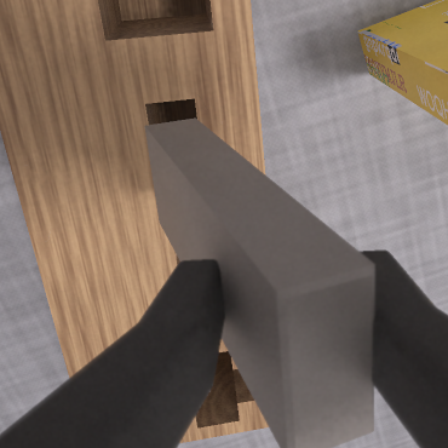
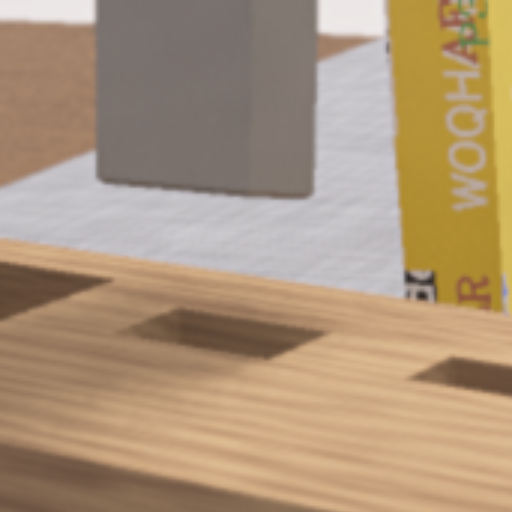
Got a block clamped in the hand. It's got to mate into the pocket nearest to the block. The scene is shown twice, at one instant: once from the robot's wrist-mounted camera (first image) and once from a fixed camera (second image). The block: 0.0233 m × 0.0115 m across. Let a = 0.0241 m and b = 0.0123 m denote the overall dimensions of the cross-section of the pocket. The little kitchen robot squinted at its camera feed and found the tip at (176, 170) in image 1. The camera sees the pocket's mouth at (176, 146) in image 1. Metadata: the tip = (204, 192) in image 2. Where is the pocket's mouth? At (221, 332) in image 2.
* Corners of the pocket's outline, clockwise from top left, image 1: (145, 103), (194, 98), (206, 186), (160, 192)
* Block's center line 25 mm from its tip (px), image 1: (204, 206)
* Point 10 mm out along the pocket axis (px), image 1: (176, 159)
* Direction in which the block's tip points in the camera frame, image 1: [-0.38, -0.32, 0.87]
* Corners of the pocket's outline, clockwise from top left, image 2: (110, 333), (177, 307), (332, 332), (268, 360)
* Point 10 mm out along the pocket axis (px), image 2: (211, 252)
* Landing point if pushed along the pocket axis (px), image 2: (221, 333)
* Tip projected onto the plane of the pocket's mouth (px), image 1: (176, 146)

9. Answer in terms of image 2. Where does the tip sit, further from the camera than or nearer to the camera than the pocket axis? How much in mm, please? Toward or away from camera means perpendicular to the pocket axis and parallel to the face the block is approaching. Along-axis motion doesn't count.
0 mm

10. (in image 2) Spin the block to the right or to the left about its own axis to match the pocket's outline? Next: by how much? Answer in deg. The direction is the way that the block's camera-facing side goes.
1 degree right

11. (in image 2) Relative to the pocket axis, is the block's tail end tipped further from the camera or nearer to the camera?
Further

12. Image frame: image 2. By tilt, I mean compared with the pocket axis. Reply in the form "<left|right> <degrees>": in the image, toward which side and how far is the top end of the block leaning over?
right 7

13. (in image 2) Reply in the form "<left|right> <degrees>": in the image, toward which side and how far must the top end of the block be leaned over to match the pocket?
left 7

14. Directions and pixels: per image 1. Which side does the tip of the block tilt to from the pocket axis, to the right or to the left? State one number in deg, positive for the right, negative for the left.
-13
